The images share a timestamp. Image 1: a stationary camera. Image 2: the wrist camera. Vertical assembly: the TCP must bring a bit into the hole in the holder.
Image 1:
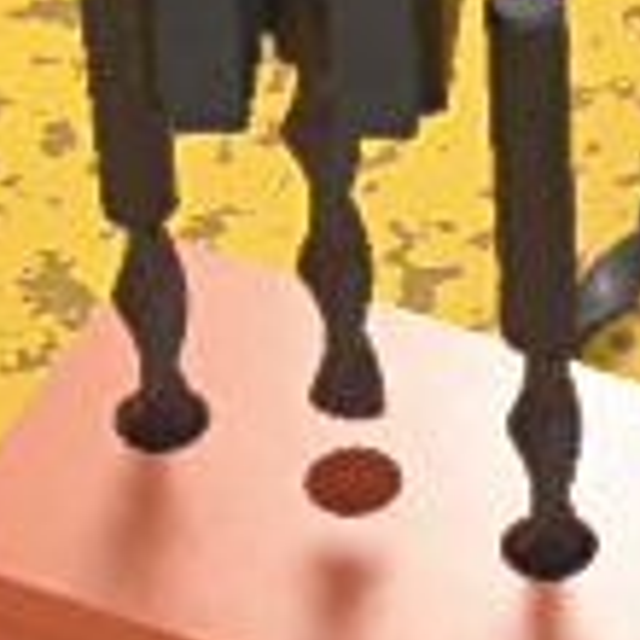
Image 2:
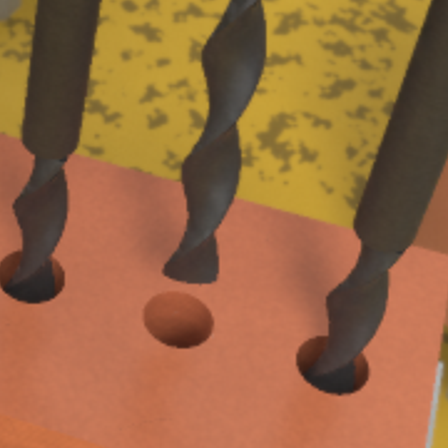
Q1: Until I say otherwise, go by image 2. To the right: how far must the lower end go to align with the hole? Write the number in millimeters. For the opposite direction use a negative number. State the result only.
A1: 0

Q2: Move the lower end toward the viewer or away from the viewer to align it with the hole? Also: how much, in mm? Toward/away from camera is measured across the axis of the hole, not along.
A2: 0 mm

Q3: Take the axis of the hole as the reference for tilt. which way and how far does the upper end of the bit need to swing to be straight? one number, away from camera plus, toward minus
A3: -6°

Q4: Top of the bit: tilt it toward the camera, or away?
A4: Toward

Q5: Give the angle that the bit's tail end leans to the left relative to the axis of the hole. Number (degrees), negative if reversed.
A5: 2

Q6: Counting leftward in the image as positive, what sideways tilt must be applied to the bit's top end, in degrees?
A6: -2°

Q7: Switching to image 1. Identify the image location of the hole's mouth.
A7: (353, 481)

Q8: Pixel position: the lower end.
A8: (348, 407)

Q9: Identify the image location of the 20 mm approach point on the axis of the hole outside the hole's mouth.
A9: (338, 282)

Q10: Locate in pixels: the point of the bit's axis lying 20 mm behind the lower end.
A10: (330, 224)

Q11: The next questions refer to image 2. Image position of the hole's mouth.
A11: (178, 319)

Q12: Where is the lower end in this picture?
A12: (189, 274)

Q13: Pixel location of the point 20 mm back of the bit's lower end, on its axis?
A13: (219, 124)

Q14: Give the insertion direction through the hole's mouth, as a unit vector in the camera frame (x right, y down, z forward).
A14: [0.00, 0.70, 0.72]

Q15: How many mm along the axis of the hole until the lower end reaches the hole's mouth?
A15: 8 mm

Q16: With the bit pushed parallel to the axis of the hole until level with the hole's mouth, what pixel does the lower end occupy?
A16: (178, 319)

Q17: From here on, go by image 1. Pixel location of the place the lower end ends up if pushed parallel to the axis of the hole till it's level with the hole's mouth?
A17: (353, 481)

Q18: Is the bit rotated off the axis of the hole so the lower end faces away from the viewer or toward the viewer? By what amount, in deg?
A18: 6° away
